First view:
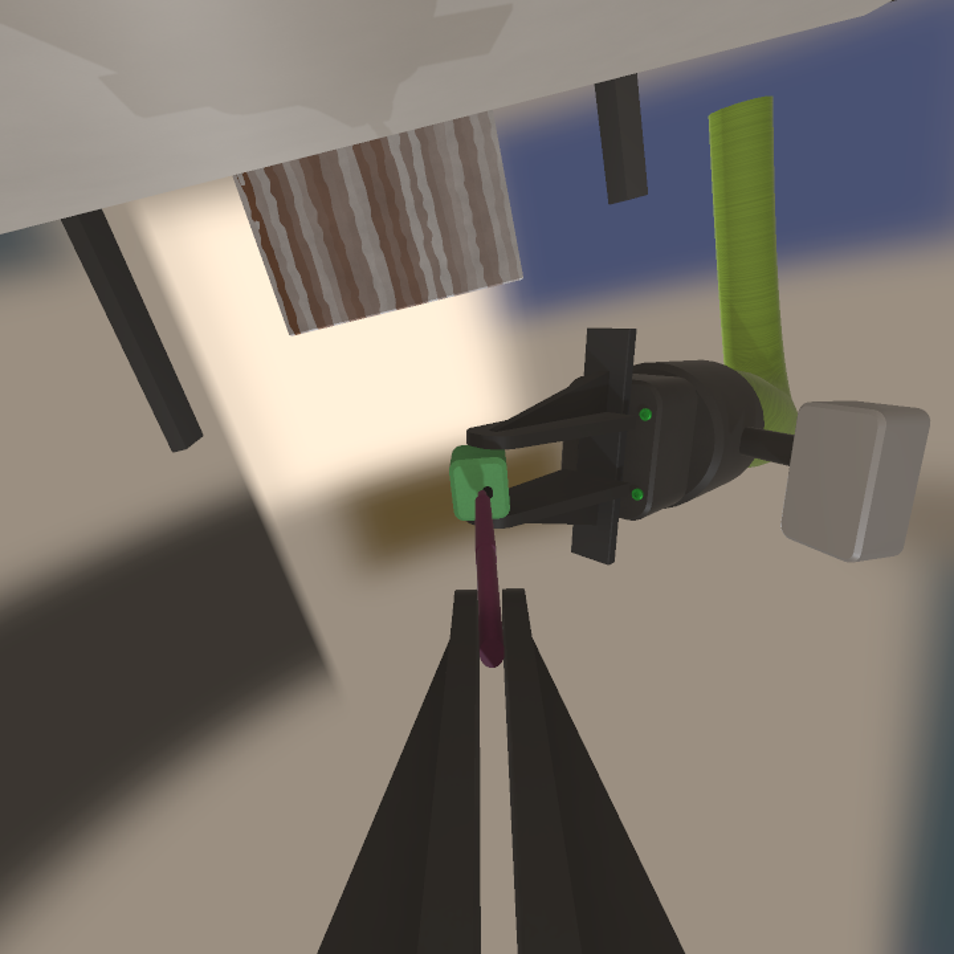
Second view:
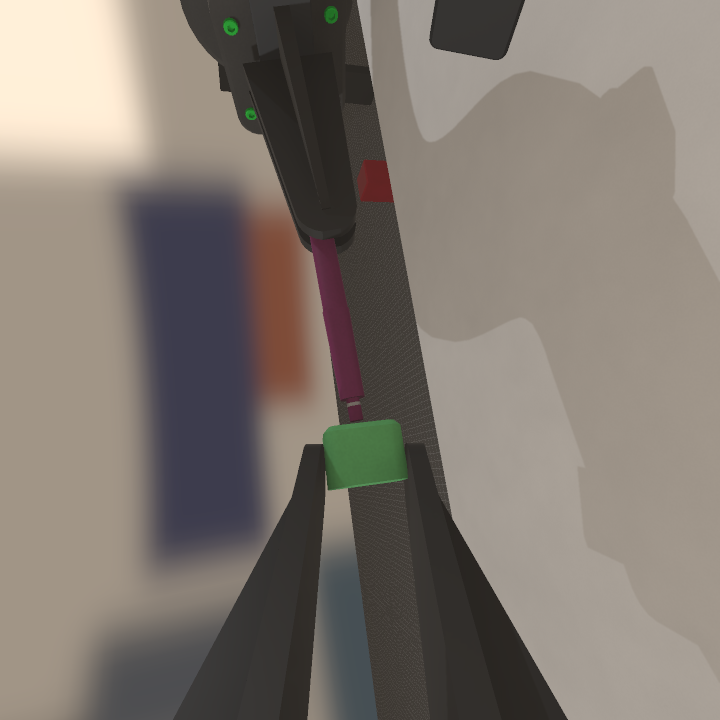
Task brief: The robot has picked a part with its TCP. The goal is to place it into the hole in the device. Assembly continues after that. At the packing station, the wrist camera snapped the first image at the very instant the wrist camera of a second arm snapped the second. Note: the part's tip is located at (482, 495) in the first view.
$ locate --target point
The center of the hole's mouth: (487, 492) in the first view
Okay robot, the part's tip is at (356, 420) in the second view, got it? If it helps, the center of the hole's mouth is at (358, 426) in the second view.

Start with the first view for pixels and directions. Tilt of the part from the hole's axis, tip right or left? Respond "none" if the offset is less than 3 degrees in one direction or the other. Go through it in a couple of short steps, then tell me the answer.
Tip at (482, 495)
50 mm back along its center line: (488, 593)
If it were straight, that would be at (481, 582)
The difference has a component of 7.0 px right
At about 4.3 px/mm, that's 7.0 / 4.3 = 1.6 mm
Its back end leans asin(1.6 / 50) = 2° that way, so its tip points left
Answer: none
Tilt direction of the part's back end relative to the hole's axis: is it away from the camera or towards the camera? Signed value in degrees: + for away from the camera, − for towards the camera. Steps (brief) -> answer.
If it were straight, the part would be seen about 24° from end-on
It's seen about 27° from end-on
Its back end leans 27 - 24 = 3° away from the camera, so its tip points towards the camera
Answer: 3
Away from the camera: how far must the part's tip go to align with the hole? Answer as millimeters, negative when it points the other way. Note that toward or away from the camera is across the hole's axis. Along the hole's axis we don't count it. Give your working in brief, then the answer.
The first view: tip at (482, 495), hole at (487, 492)
The second view: tip at (356, 420), hole at (358, 426)
Let g be the gap along the axis, d the offset away from the first view's camera, and s the offset to the right in the first view
s ≈ -1.8 mm
In the first view it looks 0.9 mm out along the axis: 0.4 g + 0.92 d + 0.01 s = 0.9
In the second view it looks 1.6 mm out along the axis: 0.99 g + 0.01 d + 0.16 s = 1.6
Solving: g = 1.9 mm, d = 0.2 mm
Answer: -0.2
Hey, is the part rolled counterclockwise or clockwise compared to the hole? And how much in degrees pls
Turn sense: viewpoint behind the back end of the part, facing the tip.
4 degrees clockwise
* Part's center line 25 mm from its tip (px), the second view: (341, 340)
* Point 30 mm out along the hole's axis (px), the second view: (345, 329)
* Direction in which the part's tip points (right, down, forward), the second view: [0.19, 0.94, -0.28]
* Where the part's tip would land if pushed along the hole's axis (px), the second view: (357, 427)
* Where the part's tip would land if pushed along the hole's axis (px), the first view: (482, 493)
